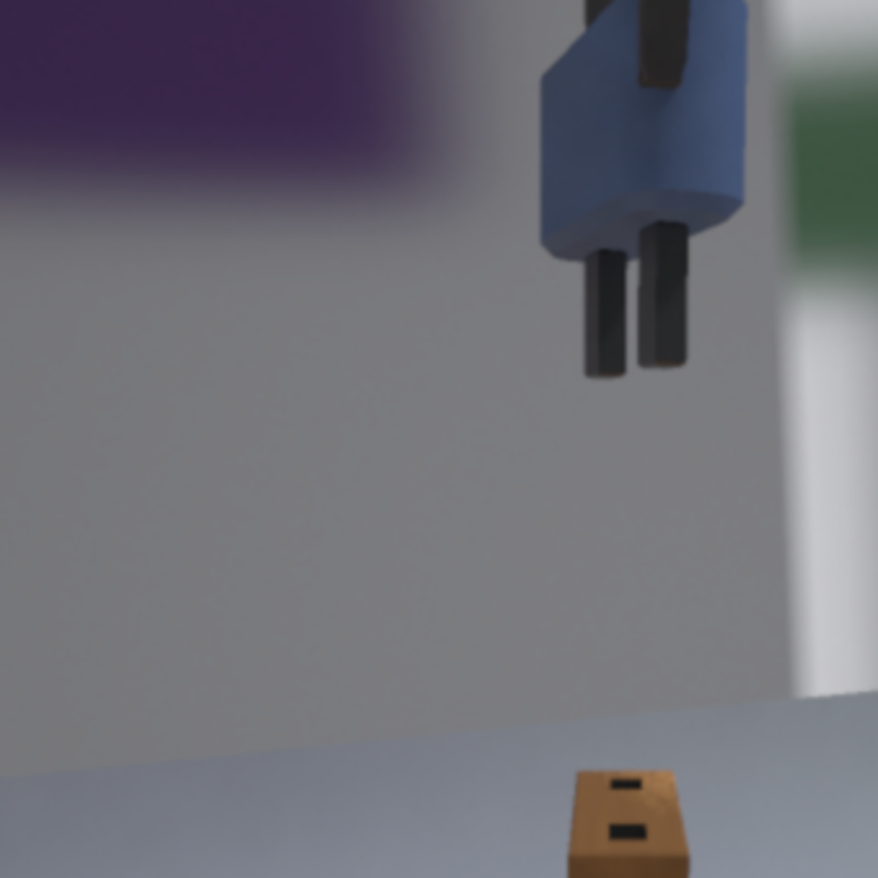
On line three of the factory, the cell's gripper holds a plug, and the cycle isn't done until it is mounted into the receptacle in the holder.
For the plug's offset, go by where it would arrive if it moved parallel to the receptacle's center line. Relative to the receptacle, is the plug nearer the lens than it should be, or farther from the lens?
Farther
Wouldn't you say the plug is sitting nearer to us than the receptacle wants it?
No
